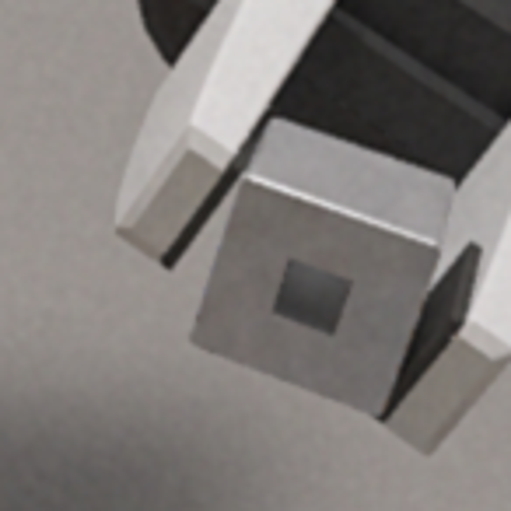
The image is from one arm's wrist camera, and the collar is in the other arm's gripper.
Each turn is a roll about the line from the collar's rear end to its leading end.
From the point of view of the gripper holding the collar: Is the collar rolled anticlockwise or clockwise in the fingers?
clockwise
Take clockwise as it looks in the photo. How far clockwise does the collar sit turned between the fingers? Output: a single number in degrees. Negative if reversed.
-16.2
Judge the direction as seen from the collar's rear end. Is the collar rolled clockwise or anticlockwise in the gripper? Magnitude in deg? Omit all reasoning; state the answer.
clockwise, 16.2°
